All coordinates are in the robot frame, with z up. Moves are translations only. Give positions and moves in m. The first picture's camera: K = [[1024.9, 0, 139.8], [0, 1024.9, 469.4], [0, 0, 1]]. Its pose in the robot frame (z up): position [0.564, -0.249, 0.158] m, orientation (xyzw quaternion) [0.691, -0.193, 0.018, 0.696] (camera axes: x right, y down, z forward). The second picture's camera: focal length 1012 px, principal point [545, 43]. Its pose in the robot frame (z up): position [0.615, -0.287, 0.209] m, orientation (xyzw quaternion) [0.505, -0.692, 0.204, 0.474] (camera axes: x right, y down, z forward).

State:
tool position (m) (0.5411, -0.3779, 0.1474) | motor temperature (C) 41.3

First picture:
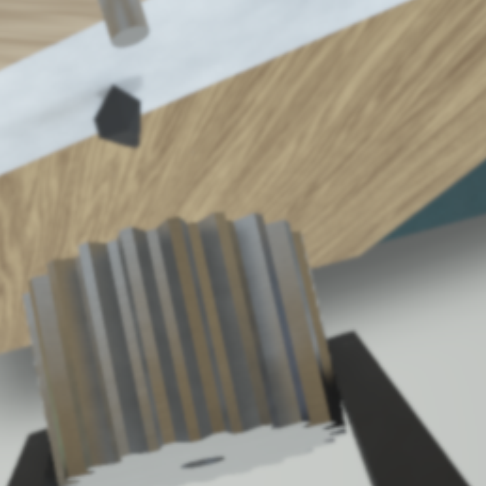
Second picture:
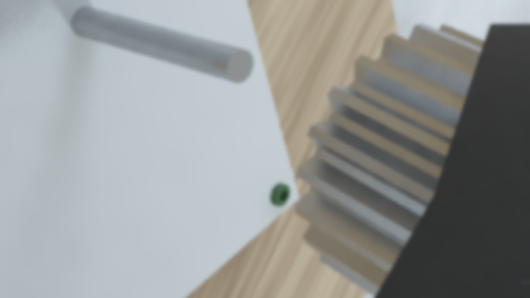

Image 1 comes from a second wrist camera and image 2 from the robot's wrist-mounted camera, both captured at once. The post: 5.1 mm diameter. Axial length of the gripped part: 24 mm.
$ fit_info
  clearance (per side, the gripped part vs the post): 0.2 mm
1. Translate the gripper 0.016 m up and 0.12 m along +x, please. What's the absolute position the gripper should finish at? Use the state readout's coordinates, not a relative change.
(0.6611, -0.3779, 0.1634)

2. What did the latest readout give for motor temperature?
41.3 C

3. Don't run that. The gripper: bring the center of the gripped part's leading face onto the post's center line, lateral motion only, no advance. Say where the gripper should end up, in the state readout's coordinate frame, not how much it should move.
(0.5459, -0.3793, 0.1474)
